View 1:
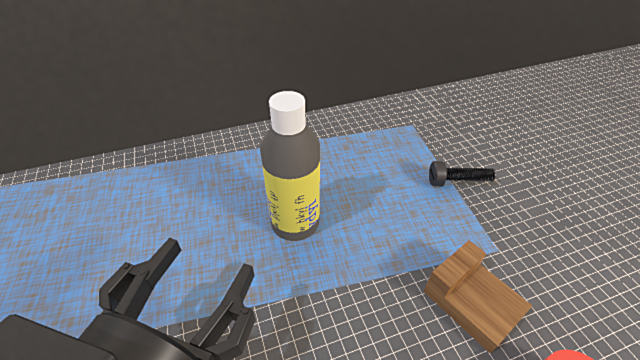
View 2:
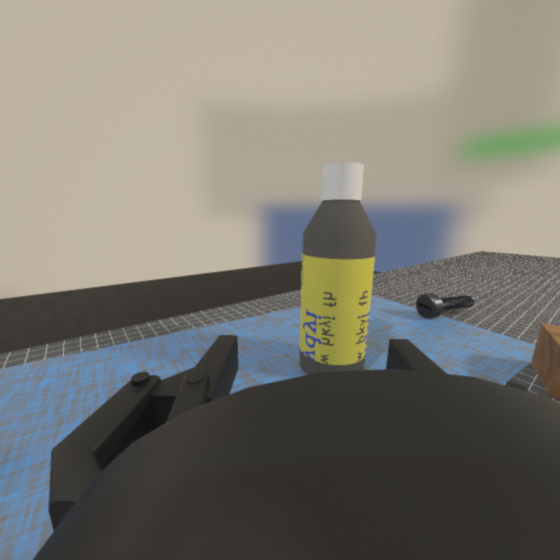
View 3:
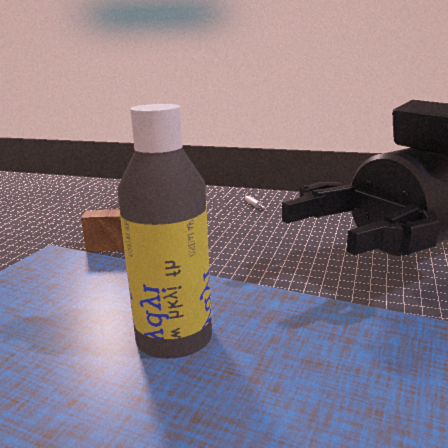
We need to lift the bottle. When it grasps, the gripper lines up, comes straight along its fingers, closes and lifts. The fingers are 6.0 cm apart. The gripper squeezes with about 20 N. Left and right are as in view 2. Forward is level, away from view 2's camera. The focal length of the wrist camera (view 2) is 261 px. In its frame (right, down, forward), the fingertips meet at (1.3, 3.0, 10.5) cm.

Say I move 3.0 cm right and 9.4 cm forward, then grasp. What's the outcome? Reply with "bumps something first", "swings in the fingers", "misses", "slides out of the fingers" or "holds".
holds

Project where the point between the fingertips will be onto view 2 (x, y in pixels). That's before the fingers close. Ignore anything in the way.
(336, 291)

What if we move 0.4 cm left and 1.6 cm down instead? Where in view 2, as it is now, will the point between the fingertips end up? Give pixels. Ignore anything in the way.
(300, 388)

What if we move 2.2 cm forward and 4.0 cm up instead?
(309, 248)
